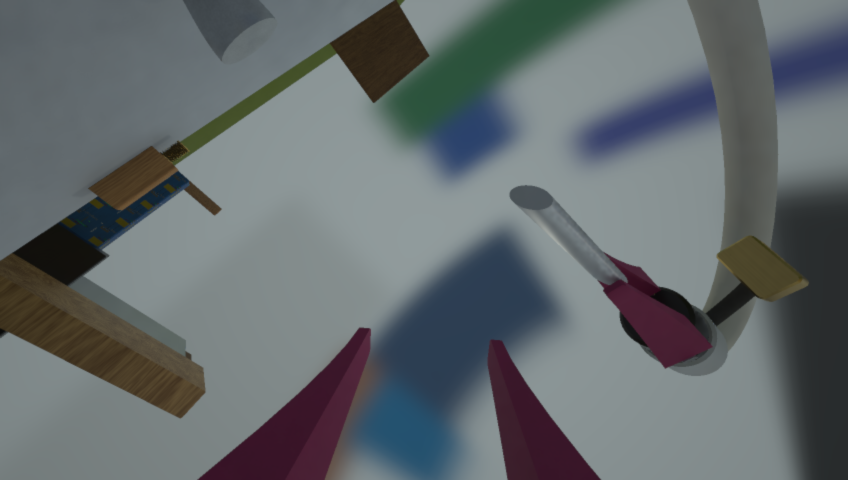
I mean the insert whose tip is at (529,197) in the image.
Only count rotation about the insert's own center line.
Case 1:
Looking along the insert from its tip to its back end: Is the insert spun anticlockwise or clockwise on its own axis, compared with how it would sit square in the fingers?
Anticlockwise
